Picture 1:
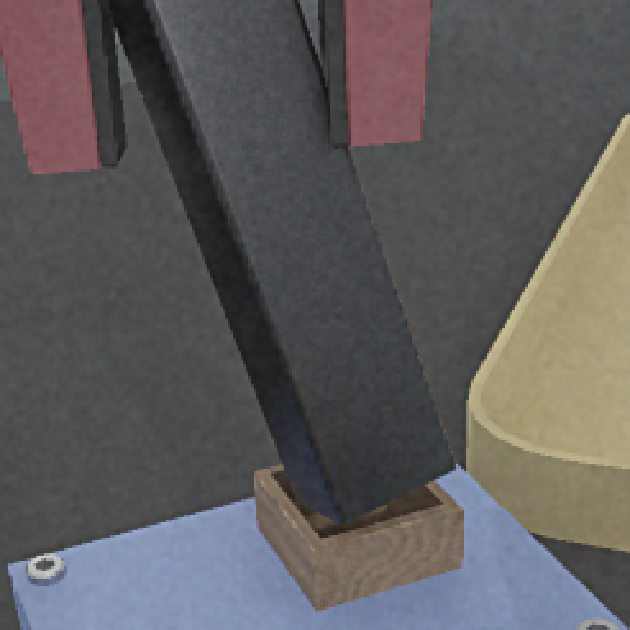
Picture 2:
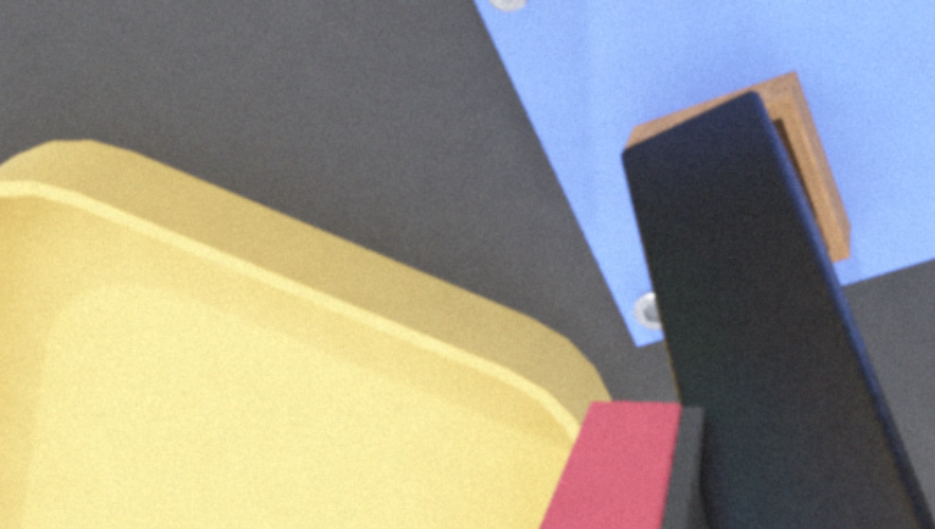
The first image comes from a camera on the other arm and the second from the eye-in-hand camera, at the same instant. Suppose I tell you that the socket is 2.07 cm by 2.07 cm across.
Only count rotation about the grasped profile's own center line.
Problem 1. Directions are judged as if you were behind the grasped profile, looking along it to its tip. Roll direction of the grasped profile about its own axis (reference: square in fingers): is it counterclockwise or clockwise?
counterclockwise

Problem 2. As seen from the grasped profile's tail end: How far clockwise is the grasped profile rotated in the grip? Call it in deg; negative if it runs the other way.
-19
